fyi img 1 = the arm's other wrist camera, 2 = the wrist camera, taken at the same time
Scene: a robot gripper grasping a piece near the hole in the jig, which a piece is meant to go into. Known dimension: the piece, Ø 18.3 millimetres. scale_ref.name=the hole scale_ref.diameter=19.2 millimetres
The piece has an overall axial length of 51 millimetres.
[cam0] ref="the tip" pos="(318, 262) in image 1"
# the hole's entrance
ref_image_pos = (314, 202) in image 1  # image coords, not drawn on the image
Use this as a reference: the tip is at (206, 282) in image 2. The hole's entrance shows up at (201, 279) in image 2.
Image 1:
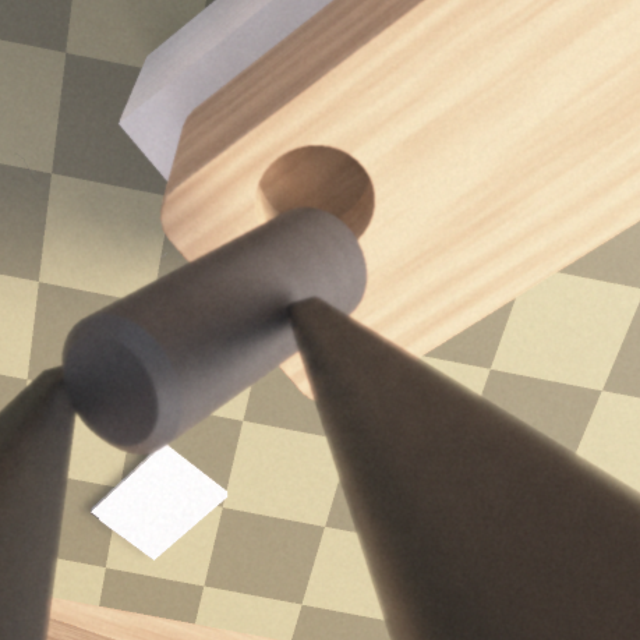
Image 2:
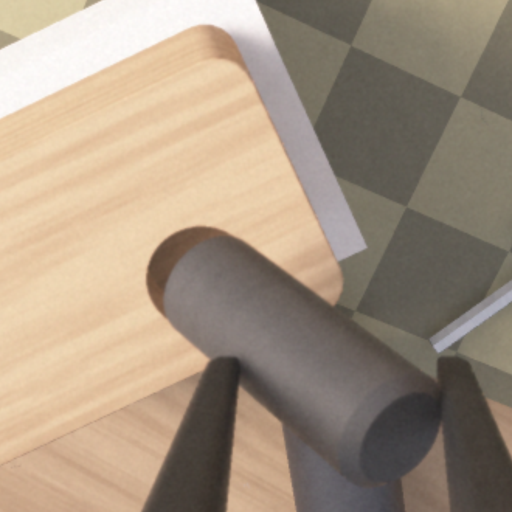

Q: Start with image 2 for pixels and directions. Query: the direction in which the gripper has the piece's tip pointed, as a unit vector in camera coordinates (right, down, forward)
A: [-0.59, -0.47, 0.66]
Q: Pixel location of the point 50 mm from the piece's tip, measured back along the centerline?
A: (397, 435)
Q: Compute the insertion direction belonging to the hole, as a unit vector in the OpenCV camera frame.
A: [-0.14, -0.38, 0.91]
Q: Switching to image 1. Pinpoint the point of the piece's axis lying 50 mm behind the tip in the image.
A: (113, 389)
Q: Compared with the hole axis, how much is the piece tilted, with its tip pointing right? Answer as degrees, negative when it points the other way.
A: 30
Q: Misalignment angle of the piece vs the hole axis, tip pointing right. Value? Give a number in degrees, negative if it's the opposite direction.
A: 30
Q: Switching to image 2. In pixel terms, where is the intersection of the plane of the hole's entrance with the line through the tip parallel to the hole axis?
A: (203, 256)
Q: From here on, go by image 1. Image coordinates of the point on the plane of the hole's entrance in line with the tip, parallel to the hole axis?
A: (317, 226)
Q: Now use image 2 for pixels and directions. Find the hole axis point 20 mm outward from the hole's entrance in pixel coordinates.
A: (206, 318)
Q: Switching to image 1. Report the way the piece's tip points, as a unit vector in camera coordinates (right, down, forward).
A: [0.57, -0.38, 0.73]
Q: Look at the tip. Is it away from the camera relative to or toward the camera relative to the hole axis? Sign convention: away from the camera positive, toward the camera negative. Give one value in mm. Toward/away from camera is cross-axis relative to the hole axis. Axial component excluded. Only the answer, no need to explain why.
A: 4.1
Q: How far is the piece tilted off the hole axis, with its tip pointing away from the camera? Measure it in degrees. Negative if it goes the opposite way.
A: 6
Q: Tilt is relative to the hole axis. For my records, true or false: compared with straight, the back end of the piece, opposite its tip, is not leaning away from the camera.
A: True
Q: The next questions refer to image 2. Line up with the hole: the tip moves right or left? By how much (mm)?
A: Left, 0.8 mm
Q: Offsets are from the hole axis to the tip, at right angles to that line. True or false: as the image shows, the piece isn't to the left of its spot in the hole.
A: True
